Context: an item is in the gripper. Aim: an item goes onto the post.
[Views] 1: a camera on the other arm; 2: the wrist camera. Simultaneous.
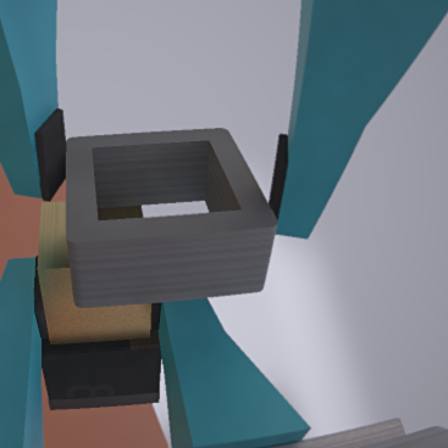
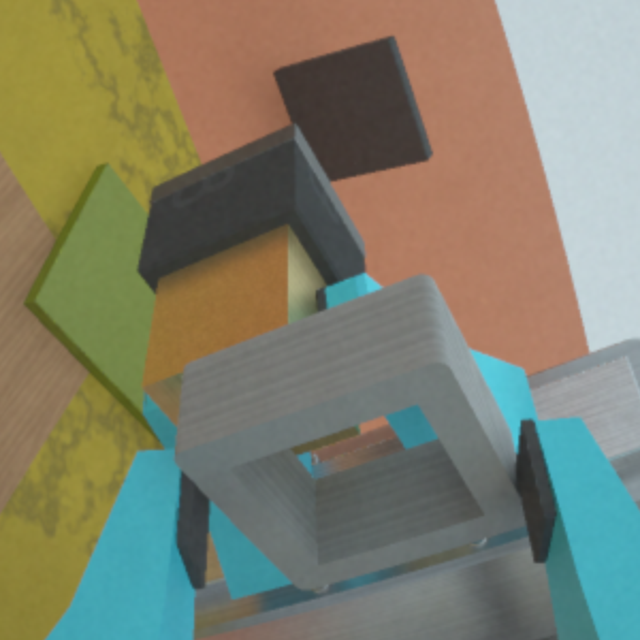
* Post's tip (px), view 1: (92, 230)
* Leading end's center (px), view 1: (158, 239)
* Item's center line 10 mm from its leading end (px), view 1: (159, 203)
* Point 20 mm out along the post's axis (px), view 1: (87, 154)
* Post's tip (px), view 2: (253, 412)
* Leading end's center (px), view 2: (356, 404)
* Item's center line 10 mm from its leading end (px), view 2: (359, 455)
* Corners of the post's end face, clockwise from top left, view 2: (141, 387), (288, 331), (360, 434), (224, 479)
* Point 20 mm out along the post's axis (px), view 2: (250, 520)
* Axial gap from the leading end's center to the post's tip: 0 mm
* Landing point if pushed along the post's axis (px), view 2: (355, 403)
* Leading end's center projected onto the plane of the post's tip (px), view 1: (158, 240)
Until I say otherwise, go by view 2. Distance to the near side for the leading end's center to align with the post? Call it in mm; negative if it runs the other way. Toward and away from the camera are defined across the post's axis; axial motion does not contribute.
-1
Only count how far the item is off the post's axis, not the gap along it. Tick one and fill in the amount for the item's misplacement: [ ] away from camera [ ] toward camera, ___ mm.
Toward camera, 1 mm
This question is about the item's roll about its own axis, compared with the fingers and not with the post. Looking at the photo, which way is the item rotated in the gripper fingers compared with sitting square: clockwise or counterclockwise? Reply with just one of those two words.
counterclockwise
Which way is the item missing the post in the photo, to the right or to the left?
It's missing it to the right.
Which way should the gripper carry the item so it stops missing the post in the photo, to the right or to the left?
It should carry it to the left.
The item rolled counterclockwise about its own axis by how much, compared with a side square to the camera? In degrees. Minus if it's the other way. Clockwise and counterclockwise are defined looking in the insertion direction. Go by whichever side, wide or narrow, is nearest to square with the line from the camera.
+21
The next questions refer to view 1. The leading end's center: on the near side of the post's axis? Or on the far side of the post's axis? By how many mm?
4 mm to the near side
